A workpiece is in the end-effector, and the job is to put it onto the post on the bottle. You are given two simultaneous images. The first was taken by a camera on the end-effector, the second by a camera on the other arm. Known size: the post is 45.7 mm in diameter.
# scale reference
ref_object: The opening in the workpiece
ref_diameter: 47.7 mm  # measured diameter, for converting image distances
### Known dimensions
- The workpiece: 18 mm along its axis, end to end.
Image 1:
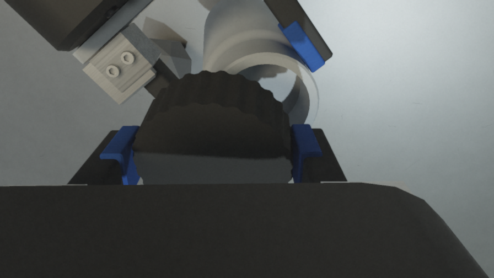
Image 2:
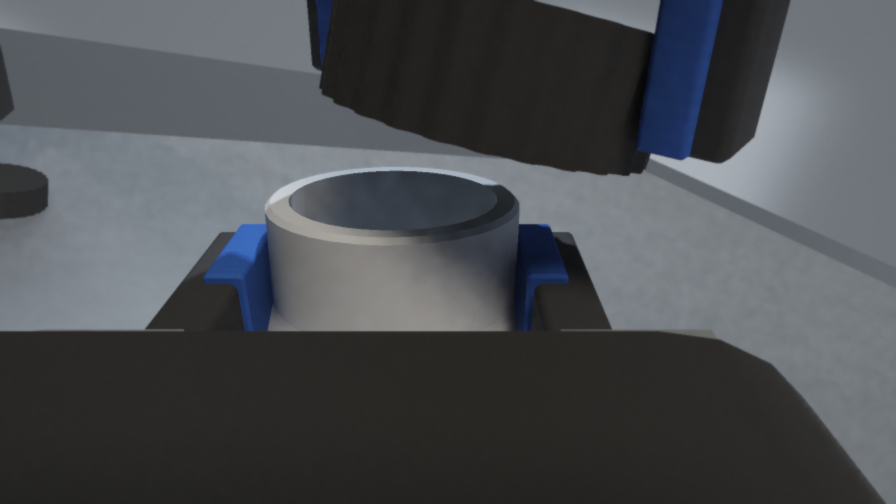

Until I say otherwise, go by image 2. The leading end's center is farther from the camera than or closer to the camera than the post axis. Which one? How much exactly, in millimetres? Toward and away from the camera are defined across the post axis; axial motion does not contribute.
10.3 mm closer

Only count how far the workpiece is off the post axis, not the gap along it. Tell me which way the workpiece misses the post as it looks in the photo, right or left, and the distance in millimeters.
Right, 15.1 millimeters

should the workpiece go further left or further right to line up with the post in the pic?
further left

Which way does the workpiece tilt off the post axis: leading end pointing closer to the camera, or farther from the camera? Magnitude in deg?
1 degree closer

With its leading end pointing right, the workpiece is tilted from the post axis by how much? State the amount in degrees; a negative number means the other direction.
-12

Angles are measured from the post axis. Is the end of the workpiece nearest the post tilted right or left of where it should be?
left
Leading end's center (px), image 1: [219, 133]
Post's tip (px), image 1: [263, 109]
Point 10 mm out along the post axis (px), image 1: [267, 121]
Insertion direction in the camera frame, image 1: [-0.09, -0.53, 0.84]
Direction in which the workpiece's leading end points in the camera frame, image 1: [0.07, -0.65, 0.76]
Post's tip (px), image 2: [394, 196]
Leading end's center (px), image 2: [483, 123]
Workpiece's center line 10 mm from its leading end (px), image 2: [499, 58]
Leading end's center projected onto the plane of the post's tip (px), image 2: [480, 214]
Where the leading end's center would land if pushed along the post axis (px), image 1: [218, 114]
